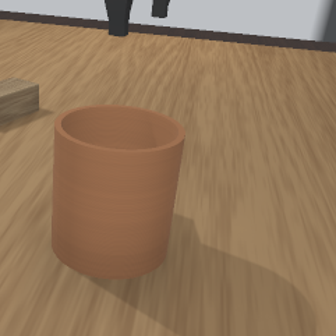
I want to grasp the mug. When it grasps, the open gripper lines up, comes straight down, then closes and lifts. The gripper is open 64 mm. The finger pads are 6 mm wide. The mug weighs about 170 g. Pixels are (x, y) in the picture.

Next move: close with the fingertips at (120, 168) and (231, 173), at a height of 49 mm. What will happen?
It's held firmly, and lifts cleanly.
